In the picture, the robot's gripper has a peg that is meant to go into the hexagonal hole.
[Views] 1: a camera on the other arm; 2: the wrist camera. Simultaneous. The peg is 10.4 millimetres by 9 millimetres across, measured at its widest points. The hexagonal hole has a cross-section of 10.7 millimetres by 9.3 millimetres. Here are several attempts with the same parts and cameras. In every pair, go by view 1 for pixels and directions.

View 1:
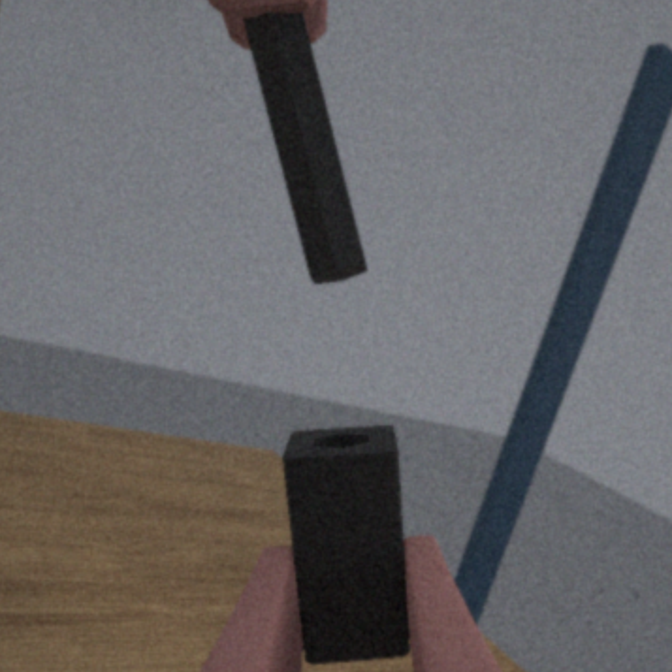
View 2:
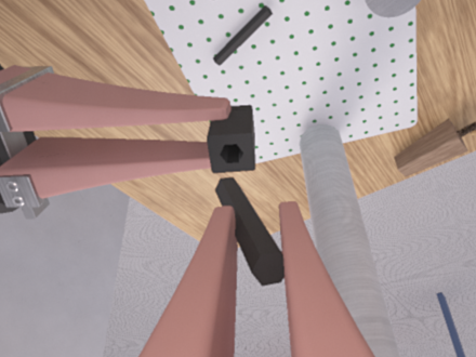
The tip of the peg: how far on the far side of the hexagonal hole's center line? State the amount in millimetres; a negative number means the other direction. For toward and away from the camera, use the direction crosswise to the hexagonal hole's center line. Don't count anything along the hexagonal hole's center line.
-0.8
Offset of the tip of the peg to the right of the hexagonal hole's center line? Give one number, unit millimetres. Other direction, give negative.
1.9
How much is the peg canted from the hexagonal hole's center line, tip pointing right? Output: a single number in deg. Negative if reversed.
10.0
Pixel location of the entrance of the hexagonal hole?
(341, 440)
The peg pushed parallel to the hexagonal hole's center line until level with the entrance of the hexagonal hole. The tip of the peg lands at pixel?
(352, 440)
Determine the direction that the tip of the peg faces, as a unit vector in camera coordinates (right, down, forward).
[0.24, 0.96, 0.11]

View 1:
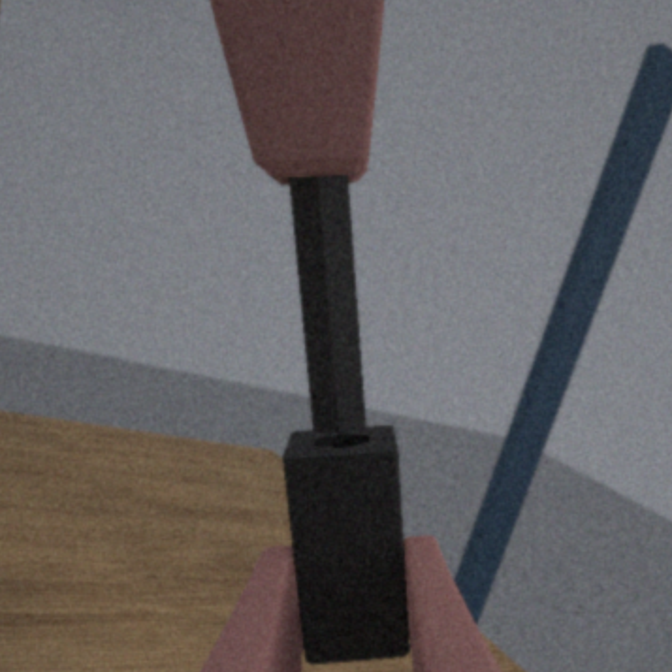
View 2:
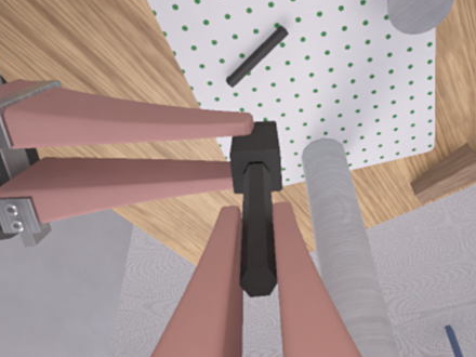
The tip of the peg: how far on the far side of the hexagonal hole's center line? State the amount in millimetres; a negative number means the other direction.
0.1
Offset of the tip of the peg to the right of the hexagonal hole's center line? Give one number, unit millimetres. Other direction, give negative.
-0.1
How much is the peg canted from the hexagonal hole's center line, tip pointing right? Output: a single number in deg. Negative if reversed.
0.0
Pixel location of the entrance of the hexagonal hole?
(341, 440)
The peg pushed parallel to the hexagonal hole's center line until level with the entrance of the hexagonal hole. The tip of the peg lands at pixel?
(341, 440)
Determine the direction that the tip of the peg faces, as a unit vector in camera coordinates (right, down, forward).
[0.04, 0.94, 0.33]
